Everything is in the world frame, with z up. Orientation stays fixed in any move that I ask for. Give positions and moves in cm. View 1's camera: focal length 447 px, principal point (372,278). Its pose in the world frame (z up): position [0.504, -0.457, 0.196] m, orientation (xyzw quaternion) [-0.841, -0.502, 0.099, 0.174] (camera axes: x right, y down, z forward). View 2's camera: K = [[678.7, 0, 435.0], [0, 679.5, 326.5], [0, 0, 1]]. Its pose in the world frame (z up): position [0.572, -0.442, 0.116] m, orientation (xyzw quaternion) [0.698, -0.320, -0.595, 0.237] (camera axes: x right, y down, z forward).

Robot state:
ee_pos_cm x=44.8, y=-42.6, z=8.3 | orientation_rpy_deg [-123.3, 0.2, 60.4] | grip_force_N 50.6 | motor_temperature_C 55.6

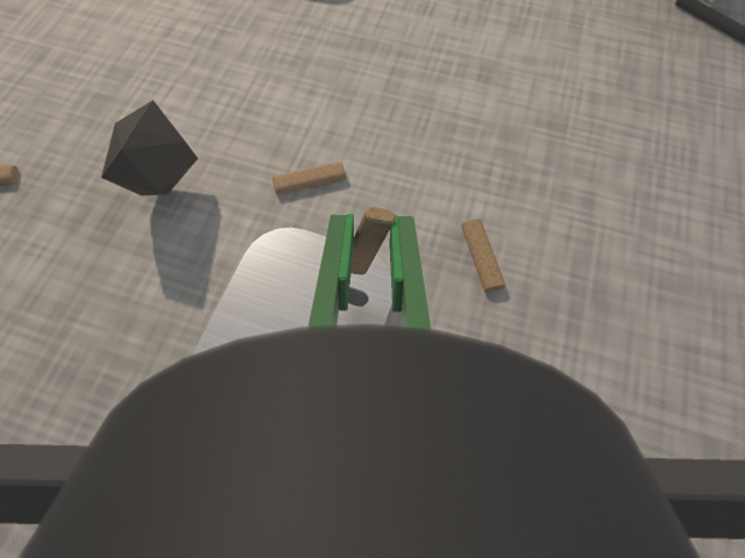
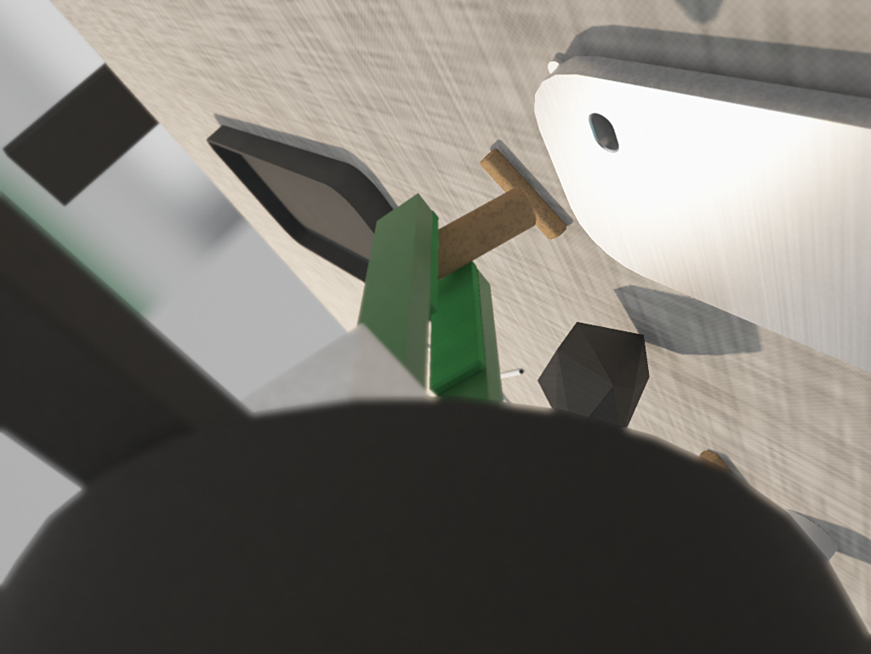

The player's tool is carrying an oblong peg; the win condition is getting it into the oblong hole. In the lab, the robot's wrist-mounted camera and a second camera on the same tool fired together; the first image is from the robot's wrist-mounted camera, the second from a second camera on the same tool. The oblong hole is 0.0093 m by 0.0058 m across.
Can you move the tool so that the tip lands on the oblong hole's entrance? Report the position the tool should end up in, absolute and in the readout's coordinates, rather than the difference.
x=45.0, y=-42.7, z=6.2
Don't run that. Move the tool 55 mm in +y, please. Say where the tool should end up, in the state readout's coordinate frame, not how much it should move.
x=44.8, y=-37.1, z=8.3
